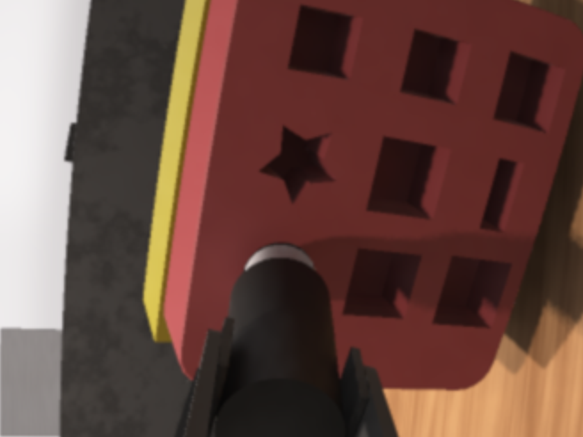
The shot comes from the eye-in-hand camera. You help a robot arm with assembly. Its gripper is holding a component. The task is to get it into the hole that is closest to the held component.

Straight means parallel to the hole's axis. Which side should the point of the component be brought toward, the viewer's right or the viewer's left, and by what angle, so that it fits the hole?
The viewer's left, 16.0°
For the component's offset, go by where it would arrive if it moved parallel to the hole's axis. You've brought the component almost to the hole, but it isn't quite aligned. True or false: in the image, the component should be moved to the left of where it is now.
False
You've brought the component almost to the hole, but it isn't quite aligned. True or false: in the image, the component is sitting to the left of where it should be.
True
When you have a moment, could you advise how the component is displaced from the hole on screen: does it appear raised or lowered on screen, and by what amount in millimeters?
Raised, 3 mm
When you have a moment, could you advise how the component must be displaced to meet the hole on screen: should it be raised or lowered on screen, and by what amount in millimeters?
Lowered, 3 mm
